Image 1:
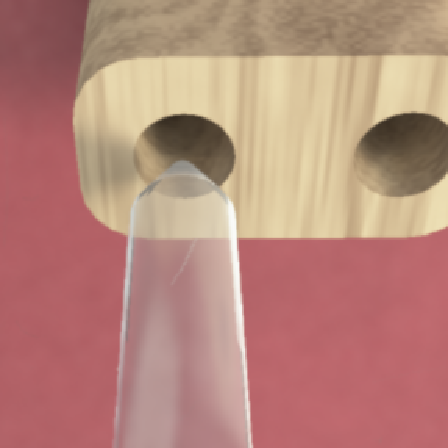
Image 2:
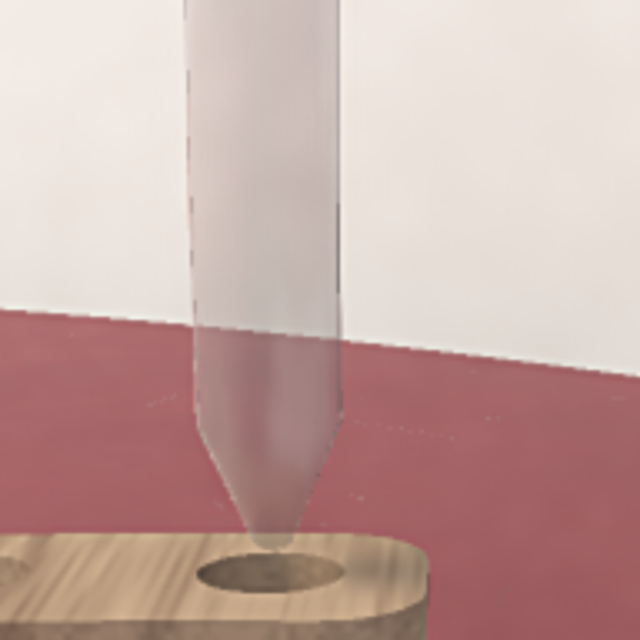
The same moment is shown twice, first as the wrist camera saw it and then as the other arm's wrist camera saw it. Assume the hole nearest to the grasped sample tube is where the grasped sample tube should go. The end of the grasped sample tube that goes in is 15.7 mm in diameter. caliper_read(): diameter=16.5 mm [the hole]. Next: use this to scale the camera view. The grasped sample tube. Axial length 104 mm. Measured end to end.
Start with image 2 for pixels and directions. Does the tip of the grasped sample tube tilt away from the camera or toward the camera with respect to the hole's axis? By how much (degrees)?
away, 6 degrees
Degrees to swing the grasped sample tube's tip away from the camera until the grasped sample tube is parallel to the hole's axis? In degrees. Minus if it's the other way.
-6
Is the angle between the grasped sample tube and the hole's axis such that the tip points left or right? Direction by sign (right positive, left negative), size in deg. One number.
+1
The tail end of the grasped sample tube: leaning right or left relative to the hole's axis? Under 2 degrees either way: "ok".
ok
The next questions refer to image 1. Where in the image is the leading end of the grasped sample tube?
(182, 171)
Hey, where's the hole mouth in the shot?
(184, 157)
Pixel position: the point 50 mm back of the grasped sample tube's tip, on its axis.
(182, 387)
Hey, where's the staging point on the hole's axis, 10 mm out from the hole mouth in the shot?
(183, 196)
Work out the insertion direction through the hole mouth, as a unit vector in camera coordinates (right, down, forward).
[0.01, -0.73, 0.68]
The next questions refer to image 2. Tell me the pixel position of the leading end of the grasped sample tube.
(272, 543)
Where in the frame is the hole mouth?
(270, 572)
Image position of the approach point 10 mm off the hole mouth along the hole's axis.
(269, 484)
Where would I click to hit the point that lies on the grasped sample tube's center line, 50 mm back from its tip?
(262, 90)
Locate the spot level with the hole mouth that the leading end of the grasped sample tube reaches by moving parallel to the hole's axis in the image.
(273, 571)
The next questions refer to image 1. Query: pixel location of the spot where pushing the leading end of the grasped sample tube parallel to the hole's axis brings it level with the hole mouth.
(182, 159)
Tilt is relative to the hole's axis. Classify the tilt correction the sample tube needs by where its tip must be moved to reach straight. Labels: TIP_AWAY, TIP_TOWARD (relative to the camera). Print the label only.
TIP_TOWARD
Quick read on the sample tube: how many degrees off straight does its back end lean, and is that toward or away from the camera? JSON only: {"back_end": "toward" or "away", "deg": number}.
{"back_end": "toward", "deg": 6}
